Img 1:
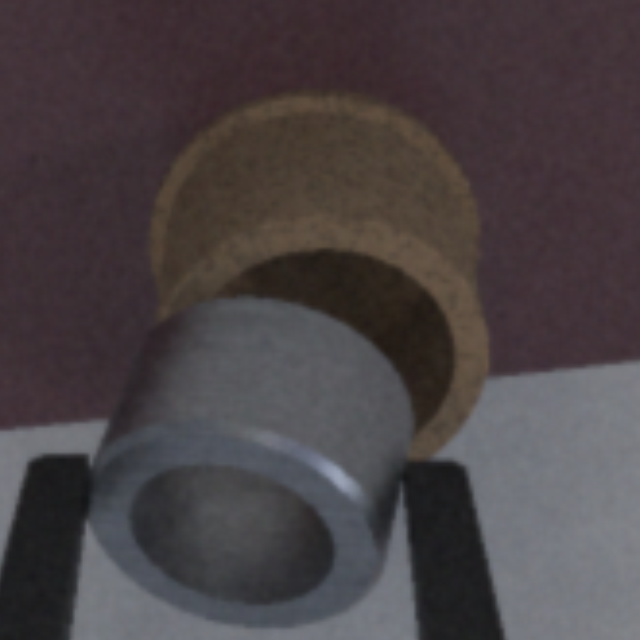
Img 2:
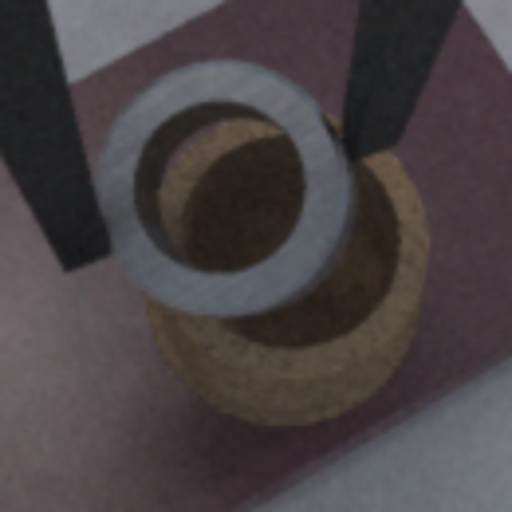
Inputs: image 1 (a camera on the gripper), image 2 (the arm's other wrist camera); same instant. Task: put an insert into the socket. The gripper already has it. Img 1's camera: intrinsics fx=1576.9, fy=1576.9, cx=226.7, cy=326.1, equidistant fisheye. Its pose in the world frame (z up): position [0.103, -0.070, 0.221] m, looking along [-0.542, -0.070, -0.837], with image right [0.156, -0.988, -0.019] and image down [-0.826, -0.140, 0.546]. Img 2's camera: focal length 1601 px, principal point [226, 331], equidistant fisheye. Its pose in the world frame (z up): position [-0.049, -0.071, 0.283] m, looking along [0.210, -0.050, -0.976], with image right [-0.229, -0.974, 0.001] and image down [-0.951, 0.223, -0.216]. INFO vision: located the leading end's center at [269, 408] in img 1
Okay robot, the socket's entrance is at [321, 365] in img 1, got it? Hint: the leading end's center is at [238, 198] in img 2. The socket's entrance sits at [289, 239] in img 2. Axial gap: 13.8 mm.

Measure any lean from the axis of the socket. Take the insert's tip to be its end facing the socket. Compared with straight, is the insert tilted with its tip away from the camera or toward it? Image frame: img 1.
It's tilted with its tip toward the camera.
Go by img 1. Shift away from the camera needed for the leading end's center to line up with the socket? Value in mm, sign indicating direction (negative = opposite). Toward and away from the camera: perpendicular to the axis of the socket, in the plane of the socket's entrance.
4.3
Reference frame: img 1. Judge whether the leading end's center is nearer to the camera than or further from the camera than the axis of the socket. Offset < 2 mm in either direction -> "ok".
nearer
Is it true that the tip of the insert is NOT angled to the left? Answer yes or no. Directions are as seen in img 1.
yes
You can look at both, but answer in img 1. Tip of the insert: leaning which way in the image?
Right
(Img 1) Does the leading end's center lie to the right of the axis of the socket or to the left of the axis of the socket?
left
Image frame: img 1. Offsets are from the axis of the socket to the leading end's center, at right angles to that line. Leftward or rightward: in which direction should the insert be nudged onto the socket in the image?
Rightward
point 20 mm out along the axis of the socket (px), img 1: [327, 476]
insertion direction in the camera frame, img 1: [0.02, -0.55, 0.84]
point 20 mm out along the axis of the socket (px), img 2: [296, 195]
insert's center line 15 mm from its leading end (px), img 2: [222, 189]
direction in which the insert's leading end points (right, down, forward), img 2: [0.13, -0.01, 0.99]
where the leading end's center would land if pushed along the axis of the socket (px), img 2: [237, 228]
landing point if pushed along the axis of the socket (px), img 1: [269, 334]
